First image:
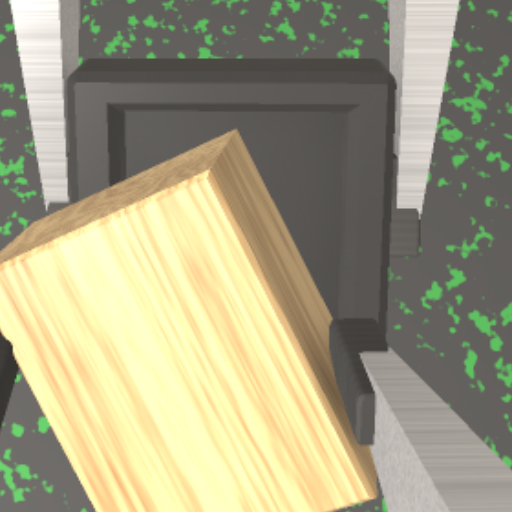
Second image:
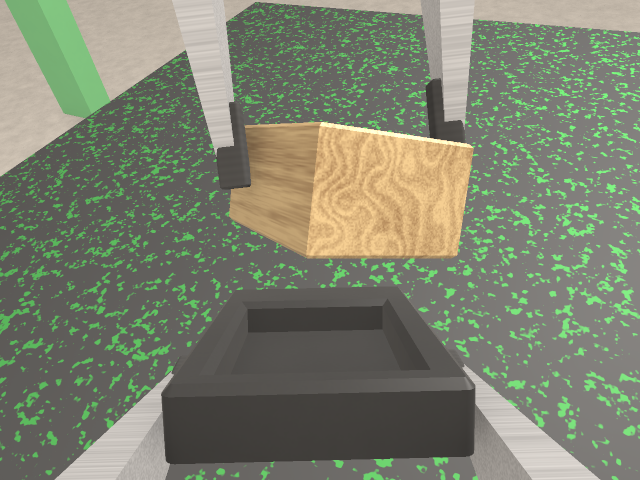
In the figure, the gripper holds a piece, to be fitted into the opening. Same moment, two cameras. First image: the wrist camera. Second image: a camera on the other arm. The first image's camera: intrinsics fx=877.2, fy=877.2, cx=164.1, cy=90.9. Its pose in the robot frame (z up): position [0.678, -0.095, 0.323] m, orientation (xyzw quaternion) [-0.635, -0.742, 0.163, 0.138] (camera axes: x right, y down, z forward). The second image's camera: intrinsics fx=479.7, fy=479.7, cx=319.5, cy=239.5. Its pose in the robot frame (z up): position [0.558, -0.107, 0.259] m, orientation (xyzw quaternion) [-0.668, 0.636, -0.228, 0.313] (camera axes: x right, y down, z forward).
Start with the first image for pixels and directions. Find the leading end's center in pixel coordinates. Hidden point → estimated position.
[200, 308]
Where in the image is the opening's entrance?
[232, 250]
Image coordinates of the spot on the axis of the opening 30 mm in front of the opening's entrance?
[228, 321]
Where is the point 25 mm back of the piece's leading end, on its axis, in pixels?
[169, 380]
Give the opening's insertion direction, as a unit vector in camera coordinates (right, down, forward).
[0.10, -0.21, 0.97]
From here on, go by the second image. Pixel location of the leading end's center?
[331, 237]
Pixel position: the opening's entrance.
[314, 328]
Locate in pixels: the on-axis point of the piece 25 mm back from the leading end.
[341, 141]
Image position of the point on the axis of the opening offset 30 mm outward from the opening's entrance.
[312, 217]
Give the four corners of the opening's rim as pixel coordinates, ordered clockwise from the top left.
[247, 303], [382, 300], [419, 366], [210, 371]
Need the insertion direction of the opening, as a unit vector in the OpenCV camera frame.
[0.02, 0.99, 0.13]
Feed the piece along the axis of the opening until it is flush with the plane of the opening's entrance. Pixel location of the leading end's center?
[332, 326]
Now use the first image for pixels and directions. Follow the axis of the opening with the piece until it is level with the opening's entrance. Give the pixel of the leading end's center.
[207, 252]
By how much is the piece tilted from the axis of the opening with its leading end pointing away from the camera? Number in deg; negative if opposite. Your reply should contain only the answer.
+1
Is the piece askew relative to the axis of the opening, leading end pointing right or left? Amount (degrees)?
right, 7°
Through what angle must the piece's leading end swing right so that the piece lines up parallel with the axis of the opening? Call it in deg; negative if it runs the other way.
-7
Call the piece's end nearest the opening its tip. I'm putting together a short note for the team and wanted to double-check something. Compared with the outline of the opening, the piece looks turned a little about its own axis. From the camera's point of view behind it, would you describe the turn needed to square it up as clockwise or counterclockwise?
Clockwise
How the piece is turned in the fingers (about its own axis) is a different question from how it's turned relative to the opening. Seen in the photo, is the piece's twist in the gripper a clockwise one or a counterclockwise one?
It's a counterclockwise twist.
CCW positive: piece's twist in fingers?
+27°
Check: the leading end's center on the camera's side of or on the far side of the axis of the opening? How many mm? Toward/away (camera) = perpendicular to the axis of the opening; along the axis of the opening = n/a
far side, 0.9 mm
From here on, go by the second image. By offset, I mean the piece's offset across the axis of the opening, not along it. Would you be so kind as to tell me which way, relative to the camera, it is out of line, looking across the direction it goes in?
Away from the camera
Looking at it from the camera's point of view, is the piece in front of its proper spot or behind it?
behind
